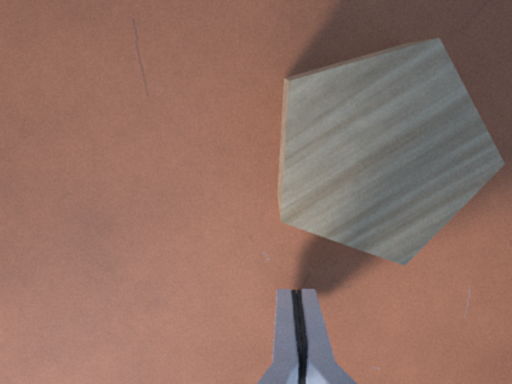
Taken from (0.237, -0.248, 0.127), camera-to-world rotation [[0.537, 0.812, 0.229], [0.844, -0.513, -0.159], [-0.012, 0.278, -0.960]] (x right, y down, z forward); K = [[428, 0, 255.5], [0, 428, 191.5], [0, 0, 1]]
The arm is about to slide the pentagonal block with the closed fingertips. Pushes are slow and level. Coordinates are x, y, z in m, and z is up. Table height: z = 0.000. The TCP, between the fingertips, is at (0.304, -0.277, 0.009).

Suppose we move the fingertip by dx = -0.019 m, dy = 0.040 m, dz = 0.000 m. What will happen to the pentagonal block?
It slides, and turns counterclockwise by about 25° (seen from above).

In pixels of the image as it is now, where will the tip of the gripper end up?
(380, 194)

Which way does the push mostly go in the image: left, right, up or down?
up

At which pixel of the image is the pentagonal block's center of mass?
(371, 149)
